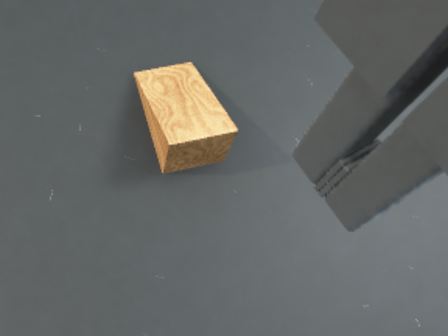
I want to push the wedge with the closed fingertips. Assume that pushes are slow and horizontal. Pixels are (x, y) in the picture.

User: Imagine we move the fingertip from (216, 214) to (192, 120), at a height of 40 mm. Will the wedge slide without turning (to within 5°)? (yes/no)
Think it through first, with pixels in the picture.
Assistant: In the picture, it goes mostly up.
The center of mass is at (184, 120). Projected to the push's height, it's at (189, 102).
The push's line passes through the center of mass.
Pushing up, through the center of mass, slides it with almost no turn.
Answer: yes
